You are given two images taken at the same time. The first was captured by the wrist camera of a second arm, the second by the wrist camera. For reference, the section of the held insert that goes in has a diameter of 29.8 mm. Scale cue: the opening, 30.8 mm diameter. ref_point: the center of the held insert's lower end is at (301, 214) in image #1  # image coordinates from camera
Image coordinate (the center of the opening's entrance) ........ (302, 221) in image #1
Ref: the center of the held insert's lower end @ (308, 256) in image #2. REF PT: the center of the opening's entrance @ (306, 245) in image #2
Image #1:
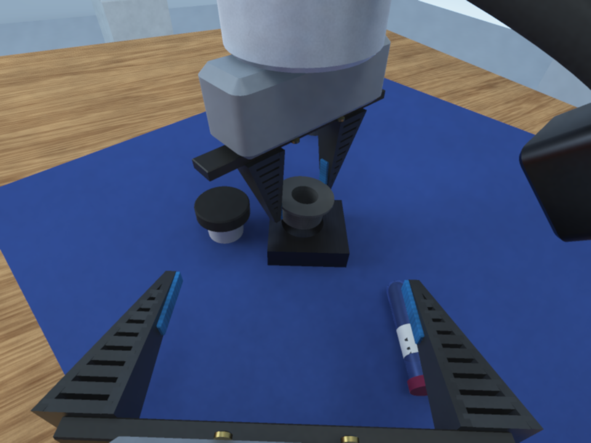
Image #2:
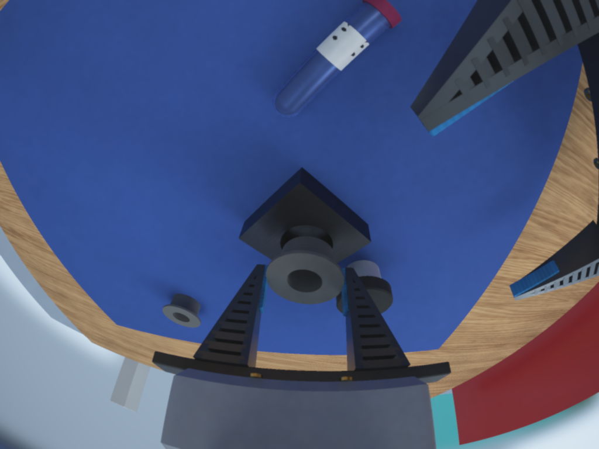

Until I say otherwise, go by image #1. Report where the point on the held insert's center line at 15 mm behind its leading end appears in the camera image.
(304, 198)

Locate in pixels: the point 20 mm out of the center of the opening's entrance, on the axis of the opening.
(304, 201)

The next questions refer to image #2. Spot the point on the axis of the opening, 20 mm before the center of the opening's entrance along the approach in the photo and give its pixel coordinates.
(304, 272)

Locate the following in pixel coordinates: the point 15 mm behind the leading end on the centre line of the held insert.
(305, 276)

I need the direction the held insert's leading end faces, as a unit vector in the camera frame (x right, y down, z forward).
[0.10, -0.61, 0.79]

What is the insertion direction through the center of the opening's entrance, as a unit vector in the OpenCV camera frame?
[0.06, -0.65, 0.76]

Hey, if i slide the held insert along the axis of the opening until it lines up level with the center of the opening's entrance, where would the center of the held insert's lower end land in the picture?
(308, 245)

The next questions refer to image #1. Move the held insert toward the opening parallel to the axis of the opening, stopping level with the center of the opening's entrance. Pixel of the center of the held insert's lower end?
(300, 222)

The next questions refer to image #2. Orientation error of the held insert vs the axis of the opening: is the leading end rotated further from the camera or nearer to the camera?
further

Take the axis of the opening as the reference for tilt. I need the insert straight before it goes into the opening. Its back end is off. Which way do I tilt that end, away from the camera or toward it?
Away from the camera.

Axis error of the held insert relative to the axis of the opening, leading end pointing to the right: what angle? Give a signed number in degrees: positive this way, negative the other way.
3

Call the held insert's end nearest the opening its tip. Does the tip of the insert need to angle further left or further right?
Further left
